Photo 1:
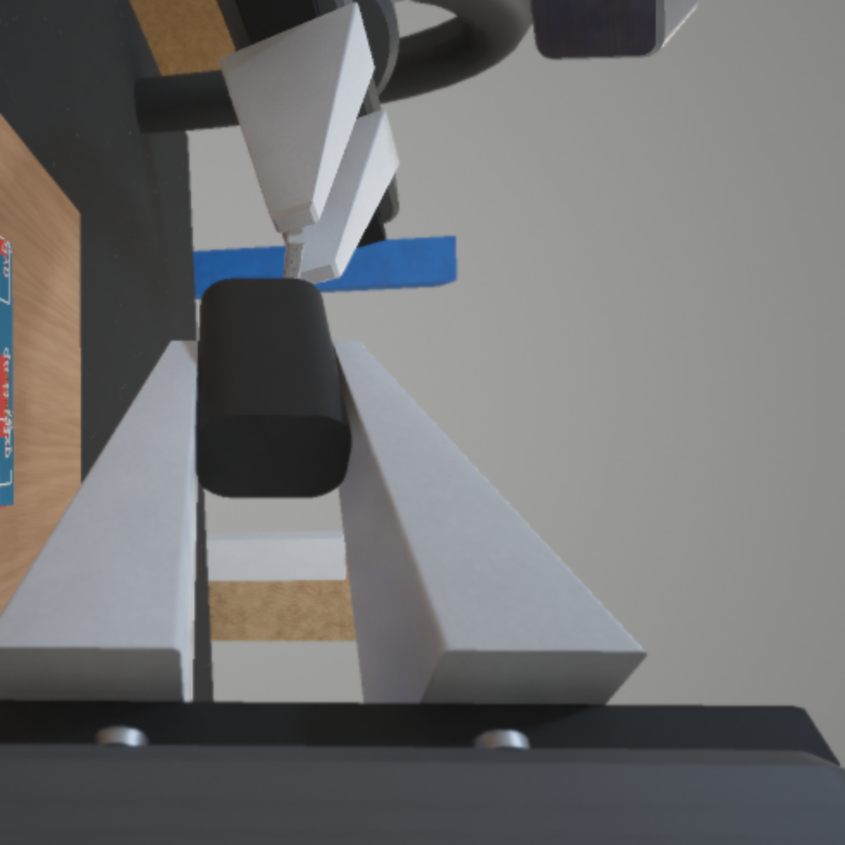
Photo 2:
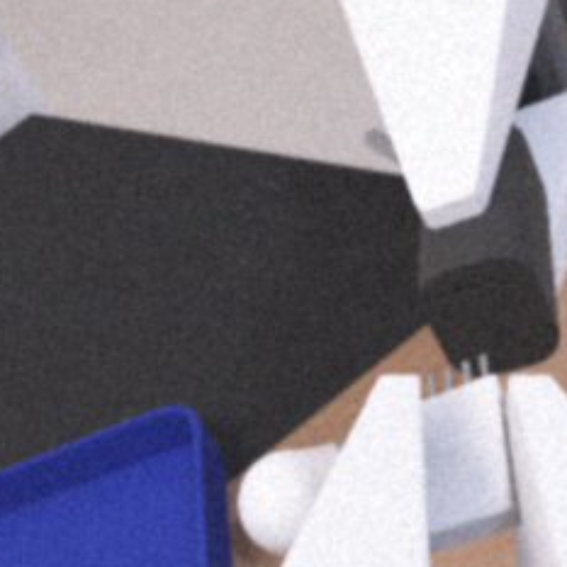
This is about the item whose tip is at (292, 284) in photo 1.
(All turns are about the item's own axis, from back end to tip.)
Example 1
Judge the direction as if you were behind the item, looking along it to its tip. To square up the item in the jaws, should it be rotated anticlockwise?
no
